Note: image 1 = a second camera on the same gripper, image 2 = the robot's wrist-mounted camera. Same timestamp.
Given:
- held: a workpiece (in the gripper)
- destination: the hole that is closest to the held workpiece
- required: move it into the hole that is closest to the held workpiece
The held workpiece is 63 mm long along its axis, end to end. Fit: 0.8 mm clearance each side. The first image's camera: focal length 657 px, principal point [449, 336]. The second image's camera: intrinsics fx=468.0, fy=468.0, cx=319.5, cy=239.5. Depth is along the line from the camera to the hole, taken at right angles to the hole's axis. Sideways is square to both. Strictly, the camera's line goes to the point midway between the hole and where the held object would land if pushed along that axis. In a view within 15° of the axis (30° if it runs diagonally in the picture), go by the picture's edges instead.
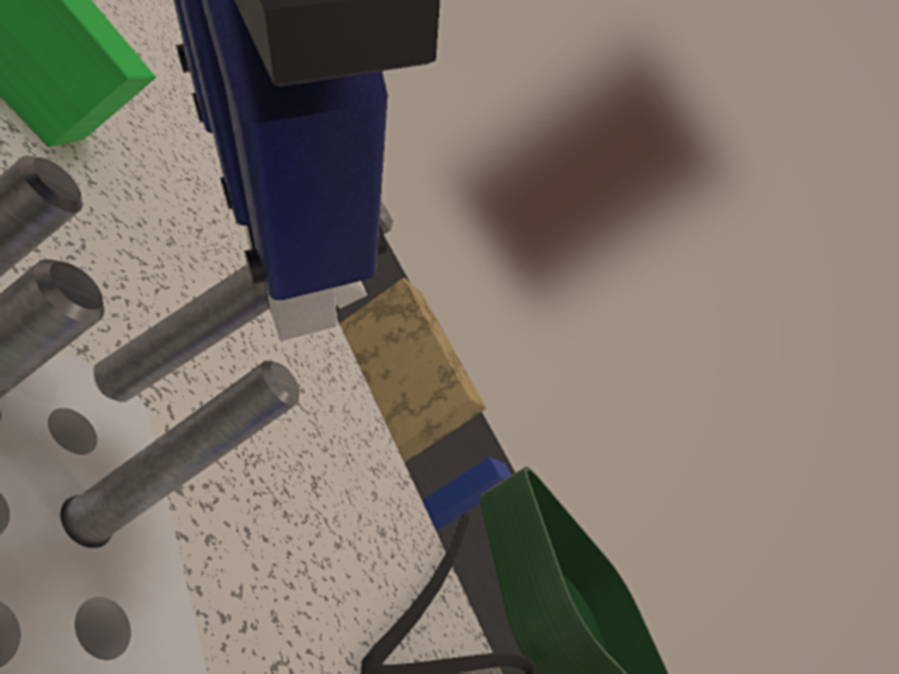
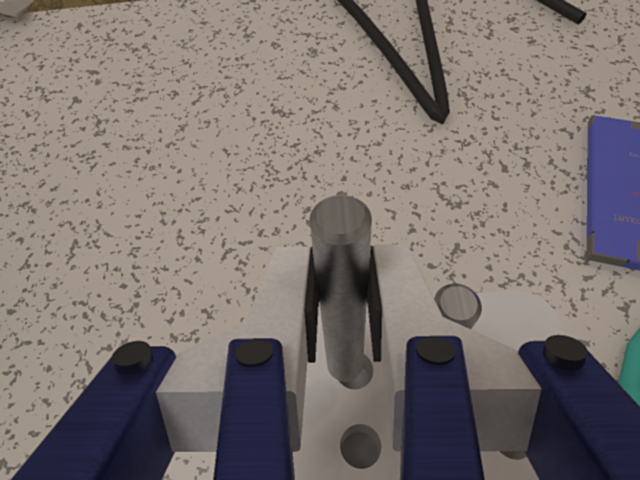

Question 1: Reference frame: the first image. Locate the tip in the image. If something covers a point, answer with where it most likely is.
[108, 384]
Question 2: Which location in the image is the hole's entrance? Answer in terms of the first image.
[73, 431]
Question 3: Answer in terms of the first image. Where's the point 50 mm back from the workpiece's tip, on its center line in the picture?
[325, 242]
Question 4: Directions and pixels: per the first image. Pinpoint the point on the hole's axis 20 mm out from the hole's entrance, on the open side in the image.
[148, 374]
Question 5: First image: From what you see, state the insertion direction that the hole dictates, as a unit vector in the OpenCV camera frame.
[-0.81, 0.56, 0.17]
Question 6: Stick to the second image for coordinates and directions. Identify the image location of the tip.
[344, 365]
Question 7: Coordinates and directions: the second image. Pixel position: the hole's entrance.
[354, 369]
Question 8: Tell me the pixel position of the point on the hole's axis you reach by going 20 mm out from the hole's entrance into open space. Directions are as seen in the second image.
[355, 349]
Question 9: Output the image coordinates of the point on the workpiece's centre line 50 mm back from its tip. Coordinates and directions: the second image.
[341, 260]
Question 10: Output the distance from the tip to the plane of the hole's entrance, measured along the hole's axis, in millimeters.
11.8 mm
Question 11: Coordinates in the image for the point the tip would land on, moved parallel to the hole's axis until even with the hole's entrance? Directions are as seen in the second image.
[345, 376]
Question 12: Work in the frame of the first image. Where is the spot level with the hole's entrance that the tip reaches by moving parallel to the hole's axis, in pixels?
[64, 418]
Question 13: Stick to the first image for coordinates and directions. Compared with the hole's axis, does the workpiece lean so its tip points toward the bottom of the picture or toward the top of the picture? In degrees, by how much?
up, 4 degrees
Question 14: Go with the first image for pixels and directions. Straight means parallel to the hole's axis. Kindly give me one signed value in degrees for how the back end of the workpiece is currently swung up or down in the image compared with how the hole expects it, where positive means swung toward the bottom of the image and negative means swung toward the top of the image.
+4°
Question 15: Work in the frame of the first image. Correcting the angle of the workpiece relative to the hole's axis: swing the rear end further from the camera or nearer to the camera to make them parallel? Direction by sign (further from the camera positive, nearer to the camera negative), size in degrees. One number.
-4
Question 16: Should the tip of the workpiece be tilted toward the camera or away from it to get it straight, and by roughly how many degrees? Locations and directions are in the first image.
Away from the camera, 4°
